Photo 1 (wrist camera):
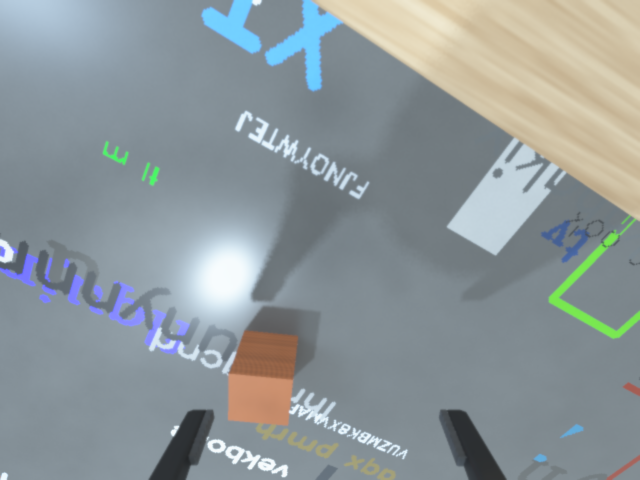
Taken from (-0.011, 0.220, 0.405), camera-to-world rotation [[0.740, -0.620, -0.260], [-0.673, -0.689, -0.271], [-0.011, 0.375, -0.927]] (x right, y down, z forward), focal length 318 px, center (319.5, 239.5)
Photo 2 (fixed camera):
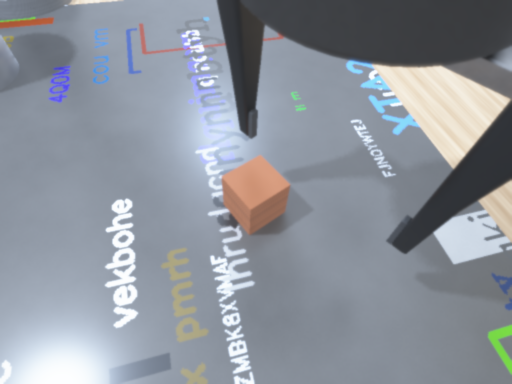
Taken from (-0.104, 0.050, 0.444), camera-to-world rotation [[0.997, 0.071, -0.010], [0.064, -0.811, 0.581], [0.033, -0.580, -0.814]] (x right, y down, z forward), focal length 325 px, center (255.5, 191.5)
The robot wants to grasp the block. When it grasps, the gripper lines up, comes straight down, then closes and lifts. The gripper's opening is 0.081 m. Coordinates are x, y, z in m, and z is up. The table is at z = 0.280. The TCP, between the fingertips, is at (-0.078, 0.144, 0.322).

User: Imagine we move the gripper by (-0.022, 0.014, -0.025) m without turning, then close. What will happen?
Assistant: It's held firmly, and lifts cleanly.

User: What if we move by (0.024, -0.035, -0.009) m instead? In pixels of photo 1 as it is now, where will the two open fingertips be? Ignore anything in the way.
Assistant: (328, 411) and (532, 412)

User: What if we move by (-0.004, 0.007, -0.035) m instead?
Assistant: (221, 341) and (397, 341)

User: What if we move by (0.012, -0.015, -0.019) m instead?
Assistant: (275, 378) and (468, 378)

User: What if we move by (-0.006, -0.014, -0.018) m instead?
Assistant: (243, 398) and (431, 398)

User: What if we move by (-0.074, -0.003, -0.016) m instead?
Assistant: (126, 461) and (298, 461)

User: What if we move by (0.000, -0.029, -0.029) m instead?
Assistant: (280, 391) and (452, 391)

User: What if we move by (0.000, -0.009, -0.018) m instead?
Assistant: (245, 387) and (437, 387)

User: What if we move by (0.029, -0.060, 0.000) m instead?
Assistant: (379, 460) and (590, 461)
